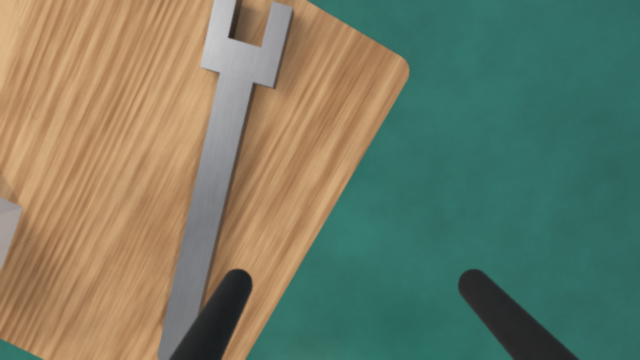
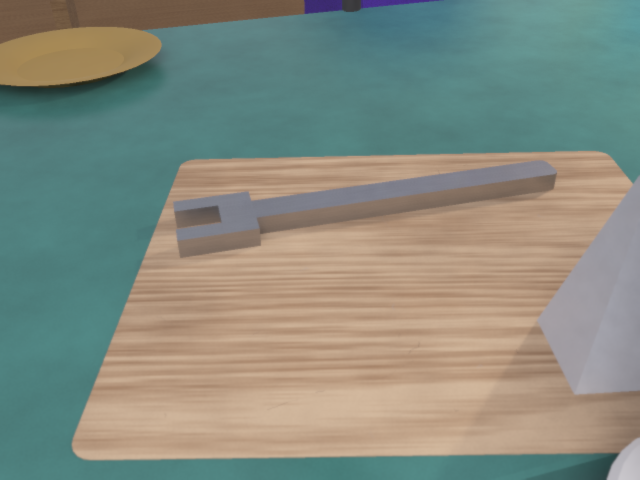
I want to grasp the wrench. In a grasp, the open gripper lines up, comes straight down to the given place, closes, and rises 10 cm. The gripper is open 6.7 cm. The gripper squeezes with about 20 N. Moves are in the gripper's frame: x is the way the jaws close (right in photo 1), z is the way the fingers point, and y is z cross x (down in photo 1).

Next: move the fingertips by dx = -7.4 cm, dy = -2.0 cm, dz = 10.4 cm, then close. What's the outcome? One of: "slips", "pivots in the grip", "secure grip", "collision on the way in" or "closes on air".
secure grip

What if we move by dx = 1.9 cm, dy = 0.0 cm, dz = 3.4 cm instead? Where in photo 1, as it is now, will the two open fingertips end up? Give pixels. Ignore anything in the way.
(314, 246) and (471, 246)

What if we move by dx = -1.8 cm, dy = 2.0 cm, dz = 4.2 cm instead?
(235, 282) and (380, 282)

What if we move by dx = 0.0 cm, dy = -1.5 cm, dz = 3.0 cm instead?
(267, 214) and (430, 214)
